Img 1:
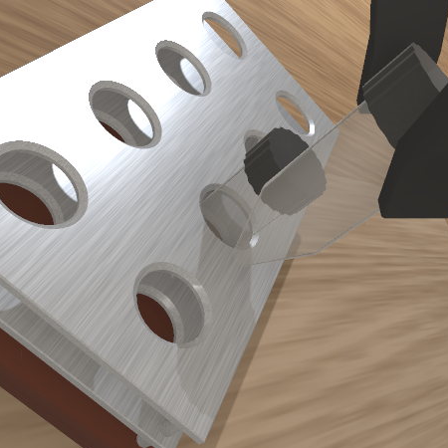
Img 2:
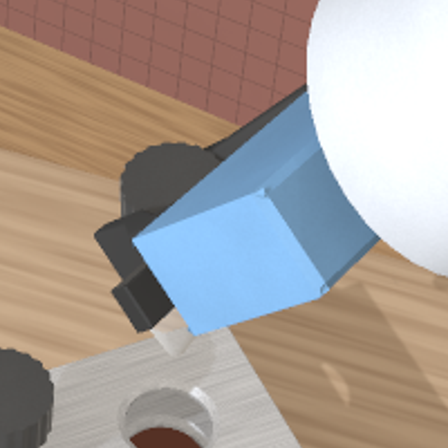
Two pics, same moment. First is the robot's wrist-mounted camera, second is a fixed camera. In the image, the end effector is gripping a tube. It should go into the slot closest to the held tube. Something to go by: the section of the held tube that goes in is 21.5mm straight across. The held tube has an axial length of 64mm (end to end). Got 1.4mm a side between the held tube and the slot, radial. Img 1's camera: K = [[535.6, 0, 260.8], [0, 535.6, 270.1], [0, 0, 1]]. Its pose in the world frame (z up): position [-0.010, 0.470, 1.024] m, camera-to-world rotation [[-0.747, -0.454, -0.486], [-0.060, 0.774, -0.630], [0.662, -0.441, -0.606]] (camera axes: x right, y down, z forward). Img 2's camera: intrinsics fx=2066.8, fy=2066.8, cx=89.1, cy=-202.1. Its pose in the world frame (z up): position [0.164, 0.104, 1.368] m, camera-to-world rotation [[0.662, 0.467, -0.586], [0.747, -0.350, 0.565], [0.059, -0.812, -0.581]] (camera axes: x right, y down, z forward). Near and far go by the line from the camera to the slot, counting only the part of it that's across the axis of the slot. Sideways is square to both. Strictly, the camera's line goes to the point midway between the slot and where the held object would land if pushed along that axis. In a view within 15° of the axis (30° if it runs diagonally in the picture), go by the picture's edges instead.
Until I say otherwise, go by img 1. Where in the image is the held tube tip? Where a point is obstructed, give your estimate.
[240, 257]
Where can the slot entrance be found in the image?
[174, 303]
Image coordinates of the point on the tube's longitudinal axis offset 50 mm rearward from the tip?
[394, 140]
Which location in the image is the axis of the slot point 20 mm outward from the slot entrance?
[215, 274]
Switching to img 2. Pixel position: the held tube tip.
[176, 347]
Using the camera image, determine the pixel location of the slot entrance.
[169, 420]
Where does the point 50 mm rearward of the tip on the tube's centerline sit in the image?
[174, 221]
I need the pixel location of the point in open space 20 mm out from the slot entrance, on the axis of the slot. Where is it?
[175, 372]
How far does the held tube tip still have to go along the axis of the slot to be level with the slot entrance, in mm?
30.1 mm
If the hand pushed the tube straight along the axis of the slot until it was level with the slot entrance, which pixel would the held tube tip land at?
[166, 420]
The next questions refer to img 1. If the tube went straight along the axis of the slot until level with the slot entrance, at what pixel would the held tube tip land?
[176, 303]
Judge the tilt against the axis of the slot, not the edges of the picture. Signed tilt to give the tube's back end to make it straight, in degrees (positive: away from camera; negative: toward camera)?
-5°
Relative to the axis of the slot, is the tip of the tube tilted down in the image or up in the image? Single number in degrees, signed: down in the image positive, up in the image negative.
+1
